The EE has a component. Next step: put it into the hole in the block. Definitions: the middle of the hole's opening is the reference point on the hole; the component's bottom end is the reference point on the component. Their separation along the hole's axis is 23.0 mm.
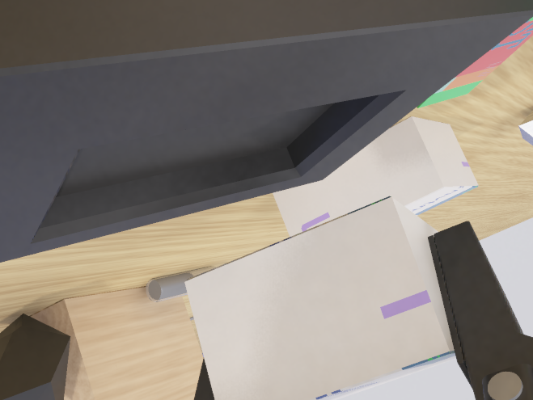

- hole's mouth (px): [218, 166]
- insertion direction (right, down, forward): [-0.37, -0.90, 0.24]
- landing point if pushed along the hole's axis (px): [294, 151]

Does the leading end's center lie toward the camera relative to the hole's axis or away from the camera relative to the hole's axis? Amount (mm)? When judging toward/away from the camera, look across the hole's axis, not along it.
away, 10.5 mm

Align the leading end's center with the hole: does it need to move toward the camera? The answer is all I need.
yes

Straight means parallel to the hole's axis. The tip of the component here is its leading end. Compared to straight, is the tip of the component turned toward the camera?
No

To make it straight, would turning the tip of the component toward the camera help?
Yes

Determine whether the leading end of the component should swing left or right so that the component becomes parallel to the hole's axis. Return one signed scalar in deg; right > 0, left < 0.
-4

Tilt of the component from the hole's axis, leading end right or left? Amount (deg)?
right, 4 degrees

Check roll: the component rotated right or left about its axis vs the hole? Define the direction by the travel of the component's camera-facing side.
right
